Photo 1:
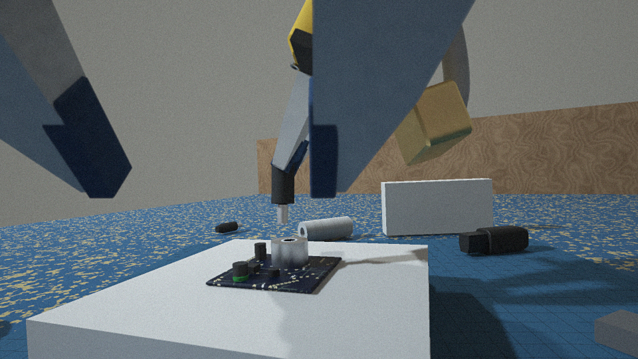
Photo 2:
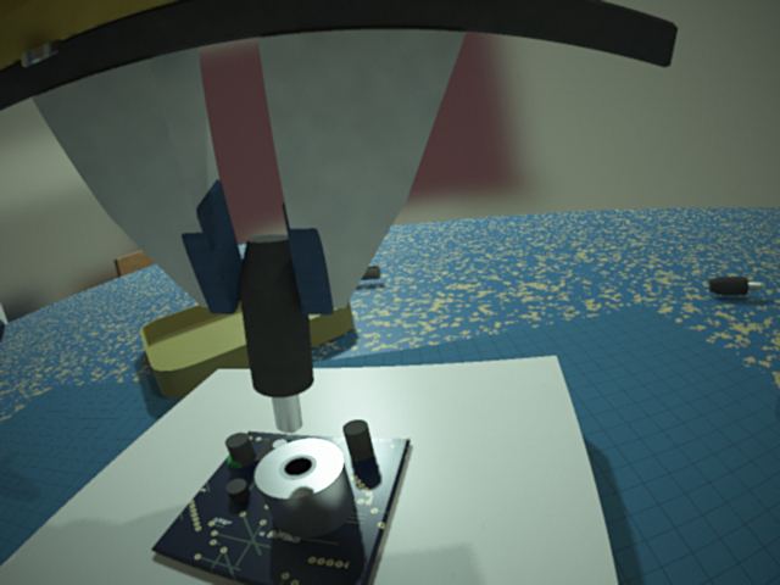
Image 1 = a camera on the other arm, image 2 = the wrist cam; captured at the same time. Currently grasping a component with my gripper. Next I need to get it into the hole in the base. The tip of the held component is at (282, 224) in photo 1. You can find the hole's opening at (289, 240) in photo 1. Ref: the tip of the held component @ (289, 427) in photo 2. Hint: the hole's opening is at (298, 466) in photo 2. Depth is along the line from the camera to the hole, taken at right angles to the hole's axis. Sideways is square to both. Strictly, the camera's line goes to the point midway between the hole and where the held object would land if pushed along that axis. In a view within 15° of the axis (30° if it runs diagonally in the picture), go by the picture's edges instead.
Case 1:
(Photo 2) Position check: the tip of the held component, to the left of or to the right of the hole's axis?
Right
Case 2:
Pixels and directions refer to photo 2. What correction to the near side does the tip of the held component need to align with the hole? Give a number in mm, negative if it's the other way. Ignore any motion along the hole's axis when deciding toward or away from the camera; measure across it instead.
+2.8
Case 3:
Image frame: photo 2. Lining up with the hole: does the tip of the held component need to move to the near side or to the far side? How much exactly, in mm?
Near side, 2.8 mm
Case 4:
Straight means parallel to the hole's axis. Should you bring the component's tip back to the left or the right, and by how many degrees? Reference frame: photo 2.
The right, 8°
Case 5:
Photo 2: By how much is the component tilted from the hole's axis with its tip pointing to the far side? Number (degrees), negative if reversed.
+4
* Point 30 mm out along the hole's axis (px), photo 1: (286, 181)
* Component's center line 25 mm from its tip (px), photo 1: (283, 176)
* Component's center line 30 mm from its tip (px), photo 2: (272, 284)
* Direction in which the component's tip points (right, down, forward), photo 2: [0.00, 0.95, 0.30]
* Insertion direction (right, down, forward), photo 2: [0.16, 0.95, 0.28]
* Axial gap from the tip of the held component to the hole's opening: 7.9 mm
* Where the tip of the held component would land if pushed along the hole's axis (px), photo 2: (300, 457)
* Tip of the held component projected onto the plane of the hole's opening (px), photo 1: (283, 240)
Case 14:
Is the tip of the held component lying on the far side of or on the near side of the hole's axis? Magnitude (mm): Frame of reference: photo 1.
Far side, 0.4 mm
